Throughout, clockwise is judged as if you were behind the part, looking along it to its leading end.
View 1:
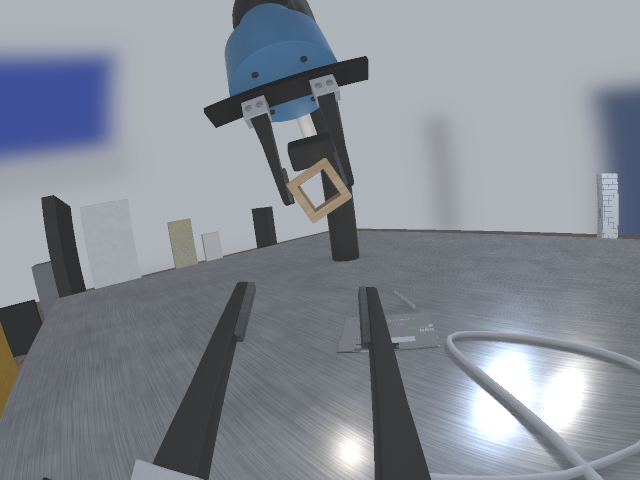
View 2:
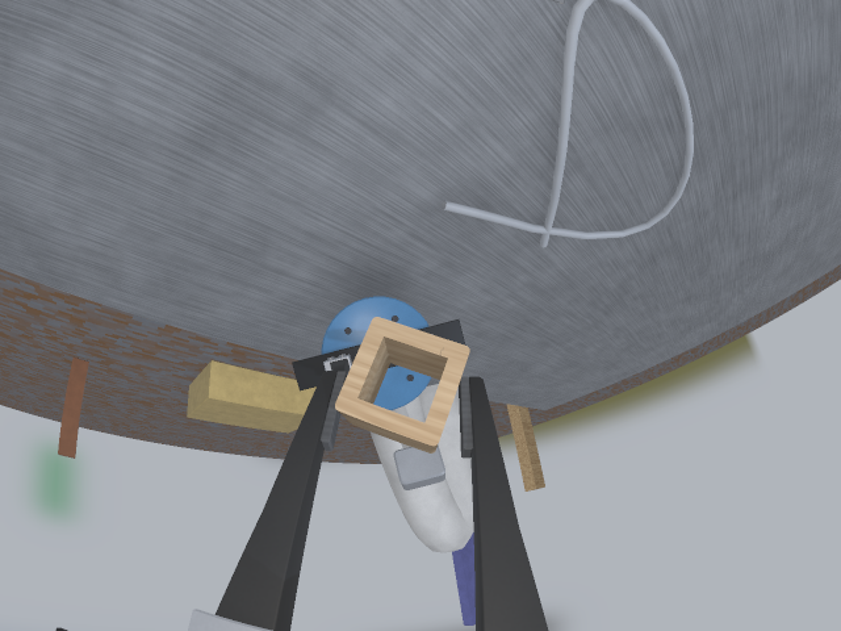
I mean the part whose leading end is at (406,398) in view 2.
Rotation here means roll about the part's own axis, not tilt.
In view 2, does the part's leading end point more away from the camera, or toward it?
Away
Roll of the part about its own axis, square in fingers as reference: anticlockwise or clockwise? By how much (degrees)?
18° clockwise
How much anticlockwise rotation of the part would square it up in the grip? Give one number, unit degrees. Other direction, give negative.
18
